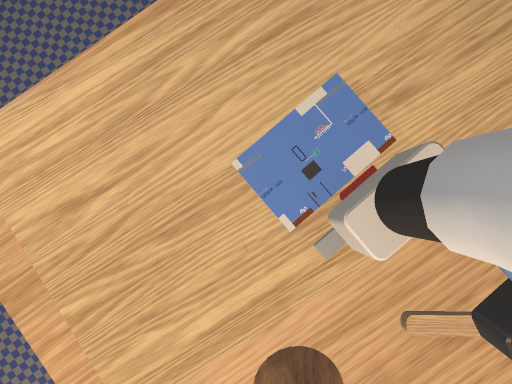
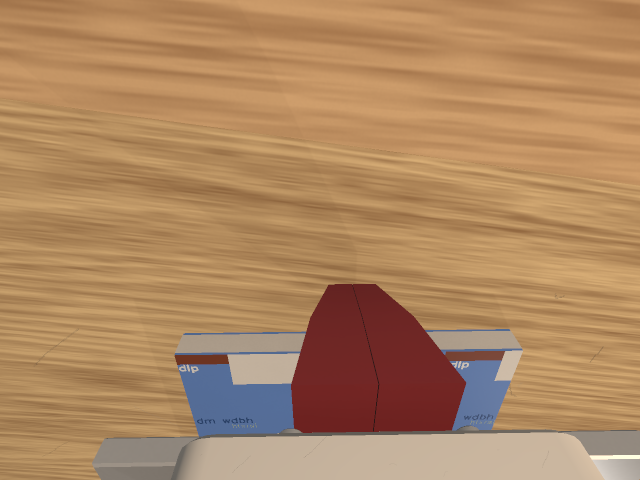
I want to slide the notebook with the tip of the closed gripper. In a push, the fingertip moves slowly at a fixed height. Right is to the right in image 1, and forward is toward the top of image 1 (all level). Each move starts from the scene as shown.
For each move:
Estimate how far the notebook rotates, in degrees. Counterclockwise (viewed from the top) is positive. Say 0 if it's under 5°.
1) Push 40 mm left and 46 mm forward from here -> 0
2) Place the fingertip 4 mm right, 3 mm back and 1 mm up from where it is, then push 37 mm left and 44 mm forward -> 0
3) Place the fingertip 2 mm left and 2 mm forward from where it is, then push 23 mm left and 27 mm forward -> 0
